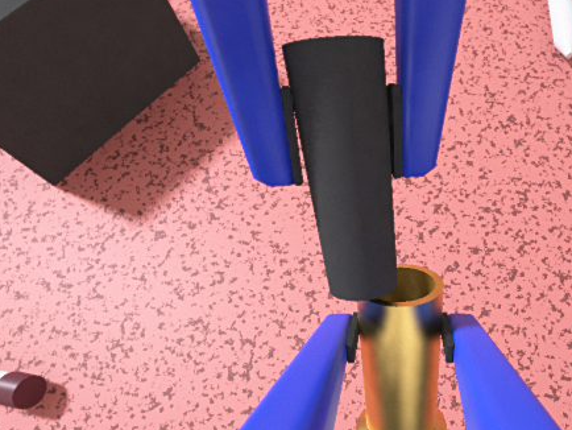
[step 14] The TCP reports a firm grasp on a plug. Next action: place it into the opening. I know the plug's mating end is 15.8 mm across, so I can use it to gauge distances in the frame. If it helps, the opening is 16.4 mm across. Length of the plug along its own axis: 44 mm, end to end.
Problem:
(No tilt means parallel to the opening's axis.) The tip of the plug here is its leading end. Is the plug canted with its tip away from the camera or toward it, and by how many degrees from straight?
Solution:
Tip toward the camera, 5°

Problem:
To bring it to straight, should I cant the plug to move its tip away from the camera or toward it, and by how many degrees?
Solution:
Tip away from the camera, 5°

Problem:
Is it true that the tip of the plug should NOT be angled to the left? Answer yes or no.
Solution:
no

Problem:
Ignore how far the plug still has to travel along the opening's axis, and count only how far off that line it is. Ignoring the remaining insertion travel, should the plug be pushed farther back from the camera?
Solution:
Yes.

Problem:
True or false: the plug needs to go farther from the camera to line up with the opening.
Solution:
True

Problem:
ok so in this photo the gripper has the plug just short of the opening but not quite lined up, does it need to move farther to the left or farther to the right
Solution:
farther to the right

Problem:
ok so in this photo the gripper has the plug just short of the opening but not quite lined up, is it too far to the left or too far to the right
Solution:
too far to the left

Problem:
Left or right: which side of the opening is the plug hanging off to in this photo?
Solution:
left
